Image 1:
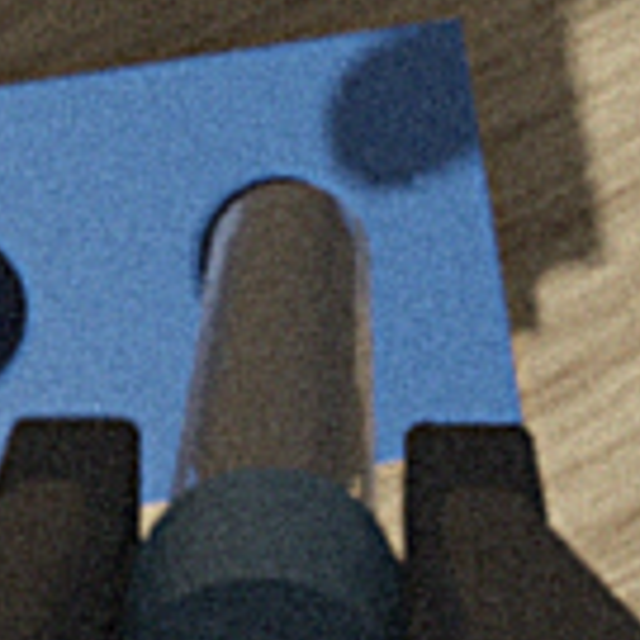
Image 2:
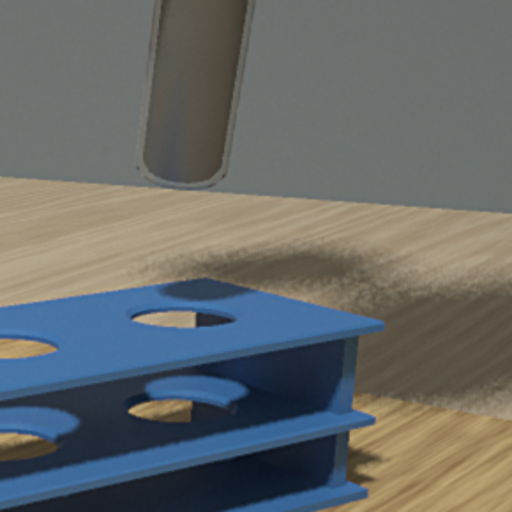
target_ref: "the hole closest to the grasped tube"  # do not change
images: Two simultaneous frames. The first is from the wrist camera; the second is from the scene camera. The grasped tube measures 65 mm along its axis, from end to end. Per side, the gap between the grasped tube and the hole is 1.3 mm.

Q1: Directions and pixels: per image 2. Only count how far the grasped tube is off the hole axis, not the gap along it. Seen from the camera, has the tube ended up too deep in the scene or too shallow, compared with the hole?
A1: Too deep

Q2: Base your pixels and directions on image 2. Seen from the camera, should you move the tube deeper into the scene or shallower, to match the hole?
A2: Shallower

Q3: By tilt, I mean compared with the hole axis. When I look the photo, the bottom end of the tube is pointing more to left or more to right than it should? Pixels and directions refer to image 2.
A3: left

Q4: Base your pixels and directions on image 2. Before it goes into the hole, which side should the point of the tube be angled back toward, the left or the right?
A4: It should be angled back toward the right.

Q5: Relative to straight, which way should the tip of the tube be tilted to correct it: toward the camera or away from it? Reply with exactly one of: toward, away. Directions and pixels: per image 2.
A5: toward

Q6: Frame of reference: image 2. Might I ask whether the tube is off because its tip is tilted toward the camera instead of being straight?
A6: No

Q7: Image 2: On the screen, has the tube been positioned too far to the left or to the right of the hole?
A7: It has been positioned too far to the left.

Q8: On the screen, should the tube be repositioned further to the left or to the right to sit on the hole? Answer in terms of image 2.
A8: It should be repositioned further to the right.
